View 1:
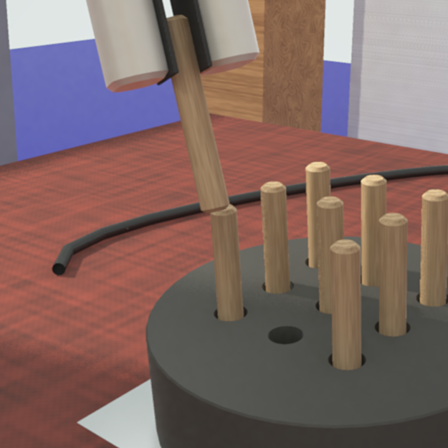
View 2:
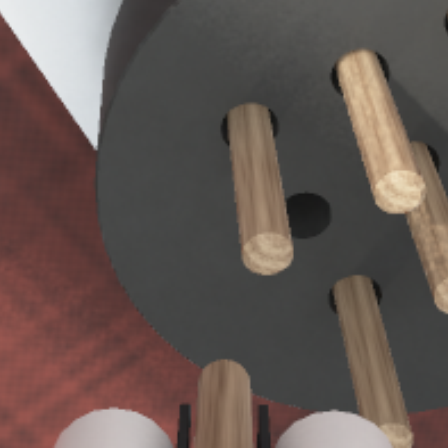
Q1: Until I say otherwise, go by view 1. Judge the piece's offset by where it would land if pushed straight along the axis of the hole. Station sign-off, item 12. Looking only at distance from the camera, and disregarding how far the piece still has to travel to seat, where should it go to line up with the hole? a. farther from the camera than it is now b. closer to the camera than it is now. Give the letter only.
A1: a

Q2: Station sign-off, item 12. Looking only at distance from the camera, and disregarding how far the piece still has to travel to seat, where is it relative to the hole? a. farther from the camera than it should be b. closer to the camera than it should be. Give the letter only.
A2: b

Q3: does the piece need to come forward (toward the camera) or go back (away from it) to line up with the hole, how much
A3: back, 3 mm

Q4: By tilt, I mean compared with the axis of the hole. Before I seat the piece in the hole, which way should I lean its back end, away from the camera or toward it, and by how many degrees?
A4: Toward the camera, by 18 degrees.

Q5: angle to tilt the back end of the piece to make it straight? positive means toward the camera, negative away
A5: +18°

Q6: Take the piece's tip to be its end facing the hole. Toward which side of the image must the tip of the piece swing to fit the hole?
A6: Left

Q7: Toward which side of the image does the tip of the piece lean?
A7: Right

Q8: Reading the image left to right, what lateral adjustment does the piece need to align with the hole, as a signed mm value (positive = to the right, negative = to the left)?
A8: +15 mm
